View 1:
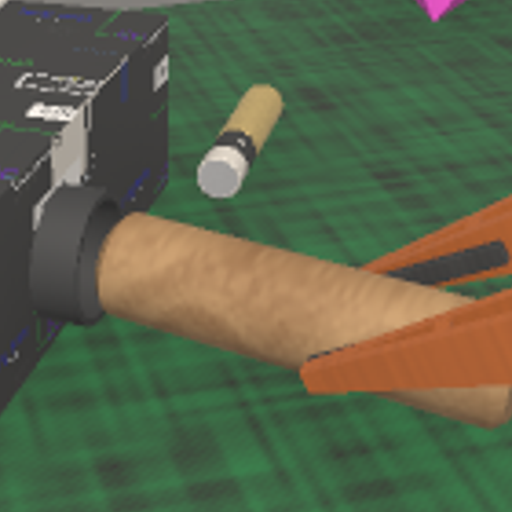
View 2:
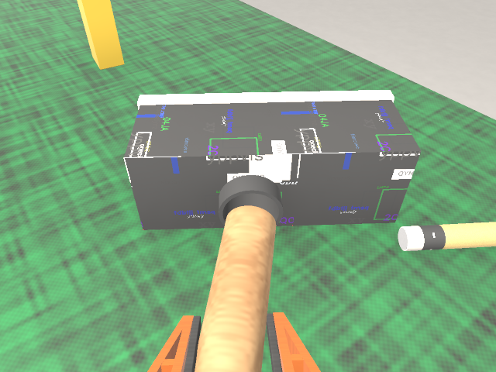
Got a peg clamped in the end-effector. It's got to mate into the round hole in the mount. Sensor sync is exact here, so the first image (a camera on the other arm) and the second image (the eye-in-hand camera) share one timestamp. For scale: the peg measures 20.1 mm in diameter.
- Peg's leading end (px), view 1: (116, 261)
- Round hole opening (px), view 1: (100, 259)
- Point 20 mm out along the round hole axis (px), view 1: (201, 276)
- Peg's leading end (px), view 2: (251, 219)
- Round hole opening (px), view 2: (250, 213)
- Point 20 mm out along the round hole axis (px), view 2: (253, 253)
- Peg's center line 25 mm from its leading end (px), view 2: (243, 271)
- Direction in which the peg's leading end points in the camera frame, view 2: [0.13, -0.67, 0.73]
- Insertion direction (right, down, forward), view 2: [-0.04, -0.67, 0.74]
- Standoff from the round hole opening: 3.1 mm
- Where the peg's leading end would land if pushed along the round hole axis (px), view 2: (251, 213)
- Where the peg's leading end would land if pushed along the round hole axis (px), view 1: (100, 259)

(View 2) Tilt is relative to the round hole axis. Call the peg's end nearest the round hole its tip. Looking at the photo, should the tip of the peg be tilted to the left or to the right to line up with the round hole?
To the left.

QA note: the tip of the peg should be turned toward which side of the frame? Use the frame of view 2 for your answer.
Left

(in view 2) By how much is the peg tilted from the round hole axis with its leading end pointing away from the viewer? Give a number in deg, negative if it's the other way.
0

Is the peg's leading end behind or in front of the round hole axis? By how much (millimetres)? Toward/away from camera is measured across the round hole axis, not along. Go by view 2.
0.0 mm
